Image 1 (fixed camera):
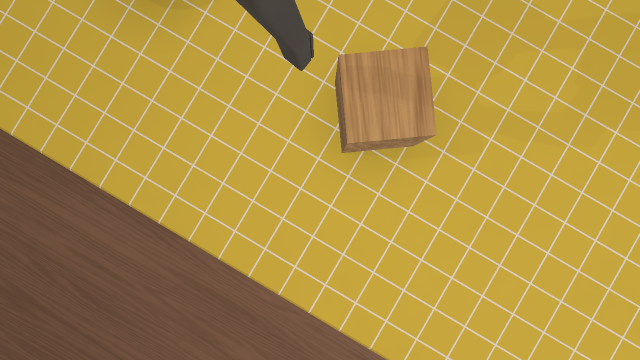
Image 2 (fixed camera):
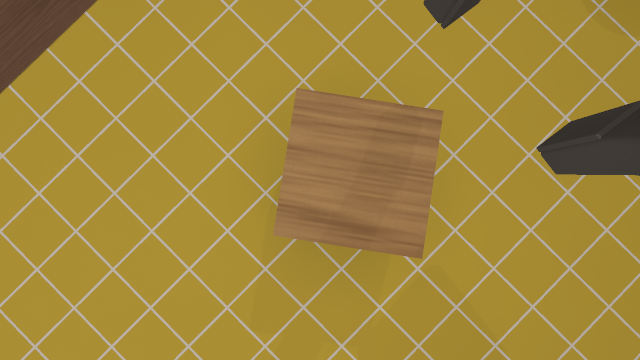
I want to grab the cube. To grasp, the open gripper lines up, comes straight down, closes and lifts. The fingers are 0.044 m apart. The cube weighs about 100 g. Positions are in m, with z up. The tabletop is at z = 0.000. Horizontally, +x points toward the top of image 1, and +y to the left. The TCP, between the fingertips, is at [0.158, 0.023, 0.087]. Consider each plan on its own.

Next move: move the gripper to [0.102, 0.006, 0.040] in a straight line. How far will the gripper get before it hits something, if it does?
About 0.052 m

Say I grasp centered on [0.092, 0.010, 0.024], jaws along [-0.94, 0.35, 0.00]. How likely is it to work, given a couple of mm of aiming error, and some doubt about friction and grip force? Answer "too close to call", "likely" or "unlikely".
unlikely
